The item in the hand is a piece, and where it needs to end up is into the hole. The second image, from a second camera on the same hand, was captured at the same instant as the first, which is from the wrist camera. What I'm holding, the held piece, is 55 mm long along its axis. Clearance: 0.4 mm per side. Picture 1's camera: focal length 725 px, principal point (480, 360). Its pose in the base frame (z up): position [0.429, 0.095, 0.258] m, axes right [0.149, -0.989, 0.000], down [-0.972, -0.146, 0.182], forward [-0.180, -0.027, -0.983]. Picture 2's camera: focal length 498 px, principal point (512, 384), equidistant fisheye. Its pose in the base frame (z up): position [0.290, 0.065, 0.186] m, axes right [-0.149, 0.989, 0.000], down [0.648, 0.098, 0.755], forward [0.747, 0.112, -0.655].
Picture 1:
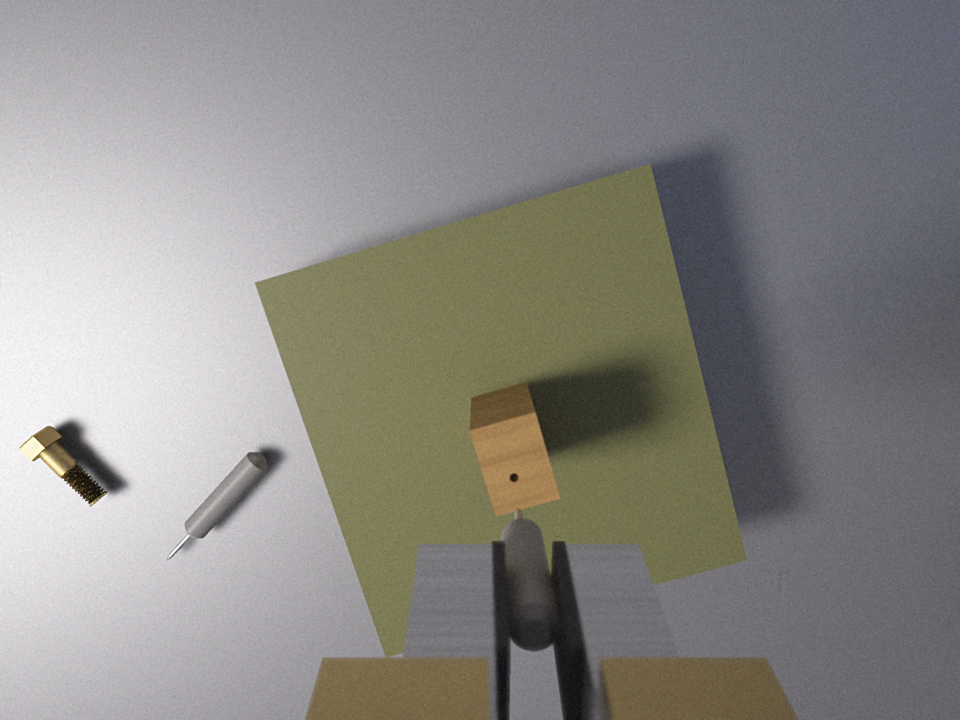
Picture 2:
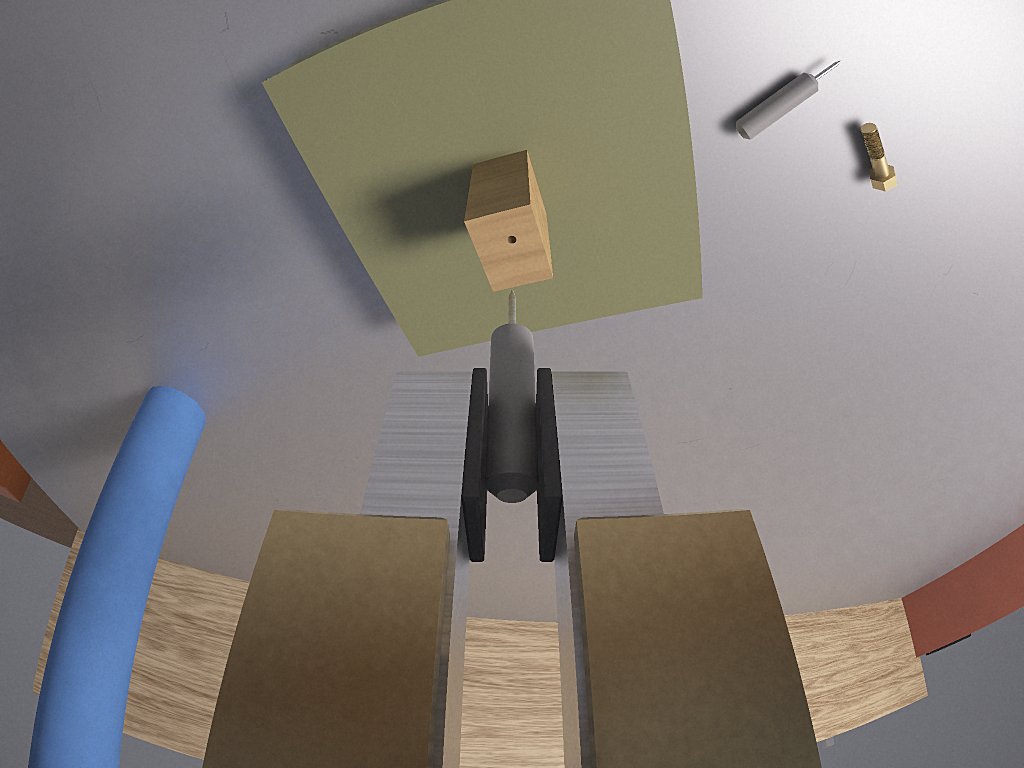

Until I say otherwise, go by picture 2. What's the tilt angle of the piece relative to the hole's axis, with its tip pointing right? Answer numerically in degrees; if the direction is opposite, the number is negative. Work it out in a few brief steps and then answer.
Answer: Tip at (512, 290)
50 mm back along its center line: (511, 470)
If it were straight, that would be at (512, 470)
The difference has a component of 0.3 px left
At about 5.72 px/mm, that's 0.3 / 5.72 = 0.1 mm
Its back end leans asin(0.1 / 50) = 0° that way
=> 0
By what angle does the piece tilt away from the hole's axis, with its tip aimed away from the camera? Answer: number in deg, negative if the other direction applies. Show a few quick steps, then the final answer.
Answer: Tip at (512, 290)
50 mm back along its center line: (511, 470)
If it were straight, that would be at (512, 470)
The difference has a component of 0.1 px toward the camera
At about 2.93 px/mm, that's 0.1 / 2.93 = 0.0 mm
Its back end leans asin(0.0 / 50) = 0° that way
=> 0
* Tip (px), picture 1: (517, 508)
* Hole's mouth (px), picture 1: (514, 477)
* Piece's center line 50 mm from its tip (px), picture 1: (532, 617)
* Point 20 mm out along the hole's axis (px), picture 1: (517, 505)
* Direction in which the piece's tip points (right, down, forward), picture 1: [0.00, -0.18, 0.98]
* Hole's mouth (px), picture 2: (511, 239)
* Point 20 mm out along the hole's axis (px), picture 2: (511, 283)
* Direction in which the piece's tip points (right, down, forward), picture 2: [0.00, -0.75, 0.66]
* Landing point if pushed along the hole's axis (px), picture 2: (512, 240)
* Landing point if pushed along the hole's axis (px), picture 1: (513, 476)
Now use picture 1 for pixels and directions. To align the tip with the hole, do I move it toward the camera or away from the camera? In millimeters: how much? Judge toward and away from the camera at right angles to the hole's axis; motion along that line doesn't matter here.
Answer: Away, 0.3 mm
